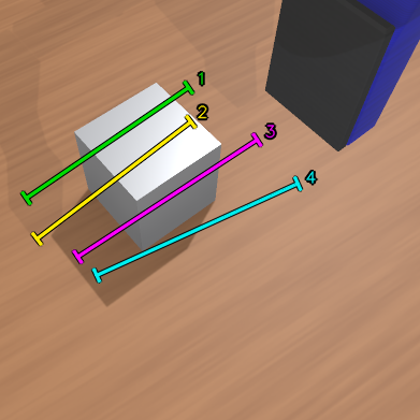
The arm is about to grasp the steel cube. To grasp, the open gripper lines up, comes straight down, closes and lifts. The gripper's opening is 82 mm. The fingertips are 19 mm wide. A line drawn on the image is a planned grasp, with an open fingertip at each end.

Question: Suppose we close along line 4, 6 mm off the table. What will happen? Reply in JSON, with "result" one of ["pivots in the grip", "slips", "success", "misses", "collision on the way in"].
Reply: {"result": "slips"}
